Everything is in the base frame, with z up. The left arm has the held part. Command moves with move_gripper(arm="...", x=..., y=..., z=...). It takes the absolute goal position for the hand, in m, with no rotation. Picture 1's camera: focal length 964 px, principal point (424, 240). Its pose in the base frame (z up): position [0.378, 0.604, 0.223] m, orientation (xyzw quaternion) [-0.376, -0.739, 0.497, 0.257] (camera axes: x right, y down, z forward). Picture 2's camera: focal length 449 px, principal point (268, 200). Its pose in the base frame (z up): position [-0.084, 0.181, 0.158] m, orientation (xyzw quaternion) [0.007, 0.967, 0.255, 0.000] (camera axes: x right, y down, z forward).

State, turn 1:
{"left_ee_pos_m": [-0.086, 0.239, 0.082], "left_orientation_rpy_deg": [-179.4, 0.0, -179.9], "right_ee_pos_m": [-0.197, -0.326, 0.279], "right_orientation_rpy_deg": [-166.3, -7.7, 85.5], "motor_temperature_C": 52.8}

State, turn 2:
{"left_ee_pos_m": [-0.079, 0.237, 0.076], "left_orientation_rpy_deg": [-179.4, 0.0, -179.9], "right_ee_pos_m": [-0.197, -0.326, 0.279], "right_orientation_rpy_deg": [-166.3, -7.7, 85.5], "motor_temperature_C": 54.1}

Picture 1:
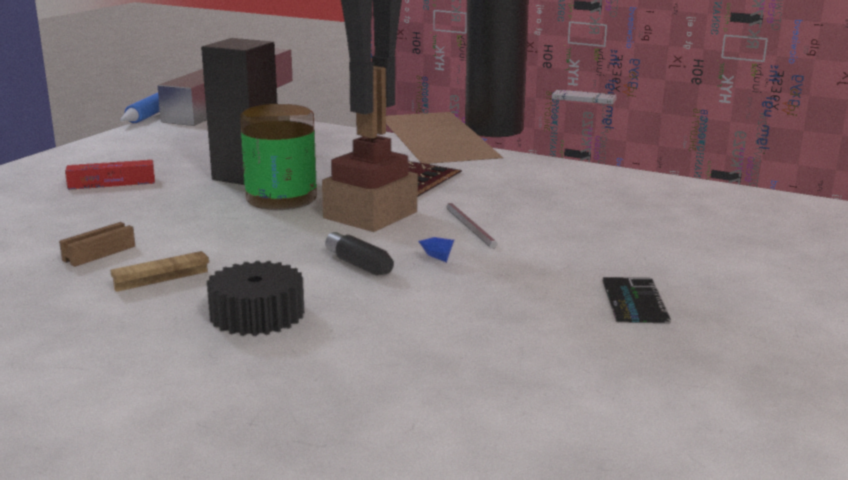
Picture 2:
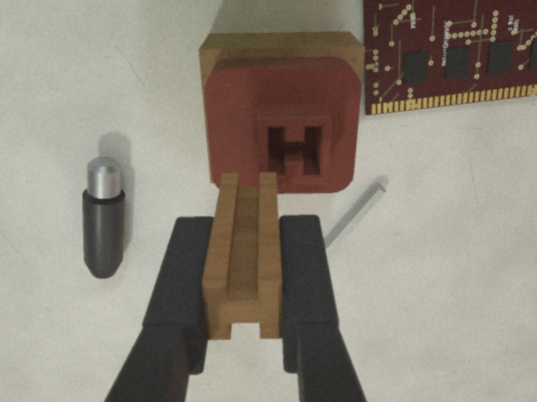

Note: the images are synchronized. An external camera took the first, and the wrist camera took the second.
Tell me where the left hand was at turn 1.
[-0.086, 0.239, 0.082]
